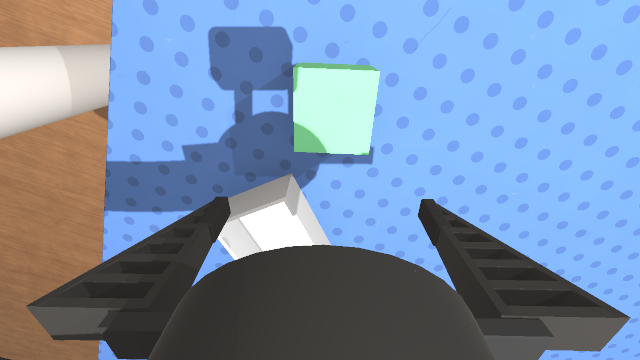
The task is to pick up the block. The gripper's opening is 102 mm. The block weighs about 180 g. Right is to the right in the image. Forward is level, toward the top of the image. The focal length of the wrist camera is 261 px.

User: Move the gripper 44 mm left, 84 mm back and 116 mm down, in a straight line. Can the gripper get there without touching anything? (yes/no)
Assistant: no

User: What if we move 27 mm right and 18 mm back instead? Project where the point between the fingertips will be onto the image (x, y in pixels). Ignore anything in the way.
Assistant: (370, 233)

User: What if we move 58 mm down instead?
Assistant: (324, 161)

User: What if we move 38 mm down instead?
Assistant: (324, 174)

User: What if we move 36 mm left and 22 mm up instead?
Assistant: (246, 232)
